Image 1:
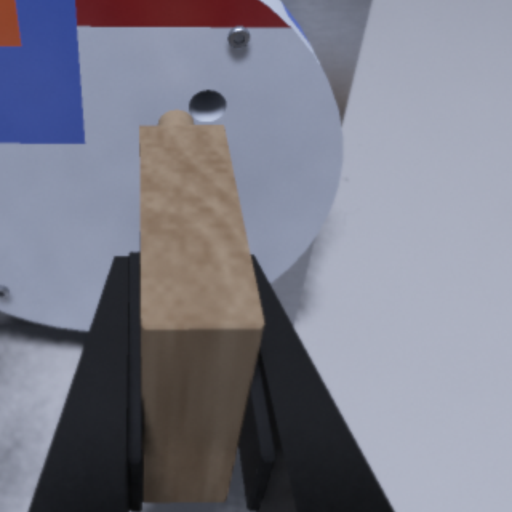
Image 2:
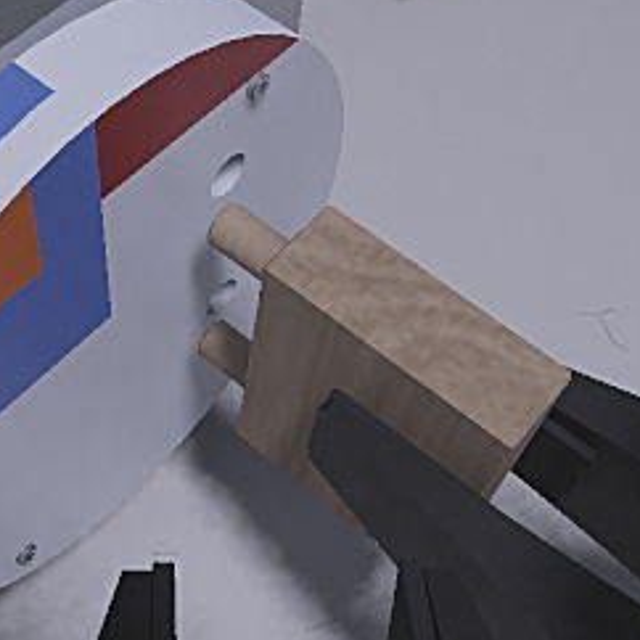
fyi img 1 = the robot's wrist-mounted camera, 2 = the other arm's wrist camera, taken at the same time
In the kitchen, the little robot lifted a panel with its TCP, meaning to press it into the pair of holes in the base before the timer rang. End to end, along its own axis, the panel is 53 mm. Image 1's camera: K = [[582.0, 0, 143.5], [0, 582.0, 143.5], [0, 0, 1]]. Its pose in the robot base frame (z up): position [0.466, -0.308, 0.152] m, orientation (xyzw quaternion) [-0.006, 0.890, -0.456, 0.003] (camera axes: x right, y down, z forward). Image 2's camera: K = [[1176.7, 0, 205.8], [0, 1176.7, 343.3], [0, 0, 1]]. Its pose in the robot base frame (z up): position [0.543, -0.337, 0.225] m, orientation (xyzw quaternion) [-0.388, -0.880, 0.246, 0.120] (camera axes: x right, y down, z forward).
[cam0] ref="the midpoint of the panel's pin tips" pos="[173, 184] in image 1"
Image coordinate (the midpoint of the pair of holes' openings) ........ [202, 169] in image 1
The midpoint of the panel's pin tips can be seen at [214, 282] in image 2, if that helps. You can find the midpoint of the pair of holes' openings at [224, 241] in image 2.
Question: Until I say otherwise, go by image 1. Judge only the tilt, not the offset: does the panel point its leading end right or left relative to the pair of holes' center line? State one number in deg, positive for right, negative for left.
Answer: -1.2
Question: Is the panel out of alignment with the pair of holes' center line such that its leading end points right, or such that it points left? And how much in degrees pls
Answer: Left, 1.2°
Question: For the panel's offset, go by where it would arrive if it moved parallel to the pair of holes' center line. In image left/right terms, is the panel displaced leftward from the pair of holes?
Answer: Yes
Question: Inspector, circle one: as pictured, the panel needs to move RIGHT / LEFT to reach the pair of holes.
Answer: Right
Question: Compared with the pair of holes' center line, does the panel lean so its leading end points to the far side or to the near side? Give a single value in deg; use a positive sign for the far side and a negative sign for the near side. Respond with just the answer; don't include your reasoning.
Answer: -2.4
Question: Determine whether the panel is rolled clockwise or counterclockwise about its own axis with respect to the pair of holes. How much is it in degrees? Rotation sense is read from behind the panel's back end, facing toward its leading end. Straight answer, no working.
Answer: 0.0°
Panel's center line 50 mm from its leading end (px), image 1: [190, 412]
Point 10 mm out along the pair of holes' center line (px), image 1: [206, 199]
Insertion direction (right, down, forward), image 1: [0.01, -0.58, 0.81]
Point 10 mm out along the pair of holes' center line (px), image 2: [272, 275]
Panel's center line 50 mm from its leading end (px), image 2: [476, 478]
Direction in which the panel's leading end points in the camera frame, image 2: [-0.76, -0.58, 0.30]
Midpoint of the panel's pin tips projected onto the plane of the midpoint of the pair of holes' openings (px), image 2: [197, 269]
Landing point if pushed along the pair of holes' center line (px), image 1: [172, 173]
